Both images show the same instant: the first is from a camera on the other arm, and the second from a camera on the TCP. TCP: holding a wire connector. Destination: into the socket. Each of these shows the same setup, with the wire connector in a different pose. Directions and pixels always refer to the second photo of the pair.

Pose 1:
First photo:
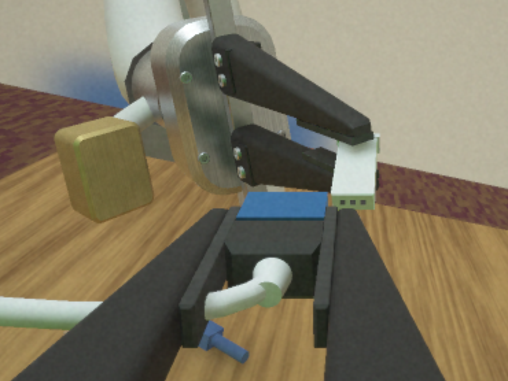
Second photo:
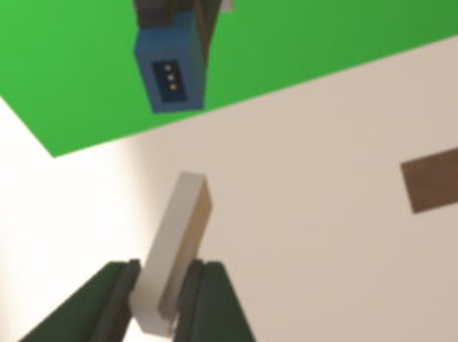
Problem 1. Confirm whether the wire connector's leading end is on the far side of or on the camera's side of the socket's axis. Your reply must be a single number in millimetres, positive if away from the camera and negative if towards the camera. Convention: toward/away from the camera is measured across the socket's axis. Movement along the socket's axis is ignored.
11.5
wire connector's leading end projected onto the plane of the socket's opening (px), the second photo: (203, 127)

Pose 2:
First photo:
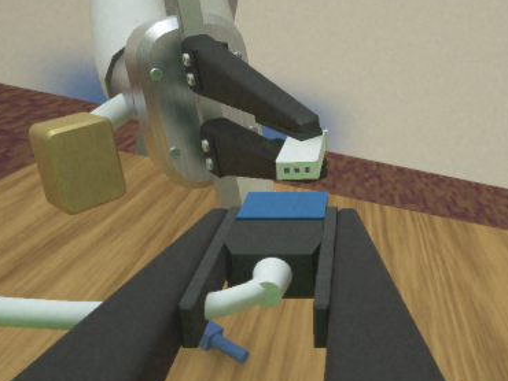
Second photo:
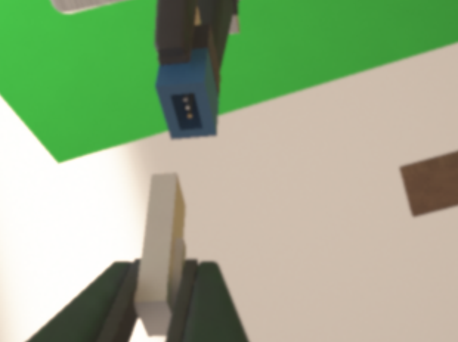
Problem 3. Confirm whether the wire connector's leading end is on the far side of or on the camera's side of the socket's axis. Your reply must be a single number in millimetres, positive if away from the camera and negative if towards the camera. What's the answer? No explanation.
-0.3
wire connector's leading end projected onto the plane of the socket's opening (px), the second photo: (180, 110)
